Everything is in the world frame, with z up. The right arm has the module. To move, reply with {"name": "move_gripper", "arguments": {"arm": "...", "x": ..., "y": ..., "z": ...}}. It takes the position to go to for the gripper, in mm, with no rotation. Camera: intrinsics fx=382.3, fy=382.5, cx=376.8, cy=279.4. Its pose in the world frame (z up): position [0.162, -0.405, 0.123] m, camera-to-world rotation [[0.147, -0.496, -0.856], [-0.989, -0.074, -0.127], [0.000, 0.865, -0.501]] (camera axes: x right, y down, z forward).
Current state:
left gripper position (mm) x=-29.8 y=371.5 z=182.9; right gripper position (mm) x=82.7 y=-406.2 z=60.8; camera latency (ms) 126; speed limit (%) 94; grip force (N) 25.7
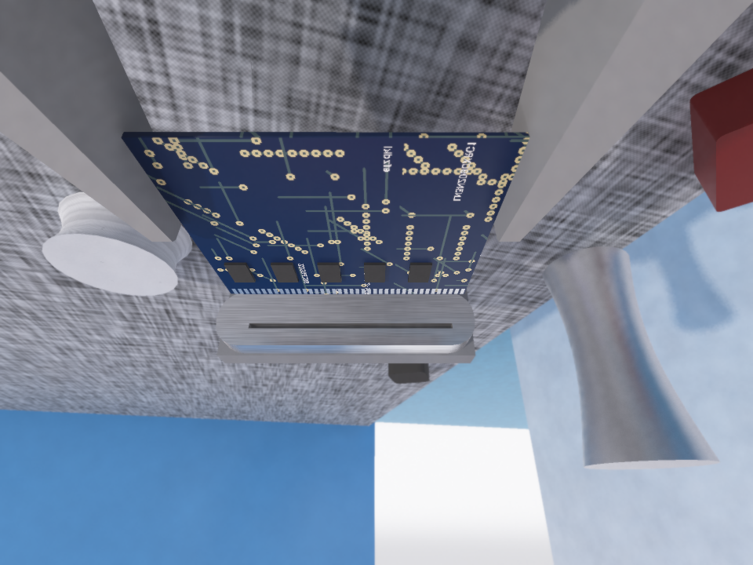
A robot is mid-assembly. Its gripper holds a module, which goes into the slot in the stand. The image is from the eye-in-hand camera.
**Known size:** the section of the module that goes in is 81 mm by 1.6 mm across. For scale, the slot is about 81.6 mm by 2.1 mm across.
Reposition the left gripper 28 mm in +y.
{"name": "move_gripper", "arguments": {"arm": "left", "x": -29.8, "y": 399.5, "z": 182.9}}
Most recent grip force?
25.7 N
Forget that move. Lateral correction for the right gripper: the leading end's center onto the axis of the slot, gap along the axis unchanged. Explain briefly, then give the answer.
Now at x=82.7 y=-406.2 z=60.8
Move by x=-0.1 y=0.4 z=2.3
x: 82.7 - 0.1 = 82.6
y: -406.2 + 0.4 = -405.8
z: 60.8 + 2.3 = 63.1
So: {"name": "move_gripper", "arguments": {"arm": "right", "x": 82.6, "y": -405.8, "z": 63.1}}
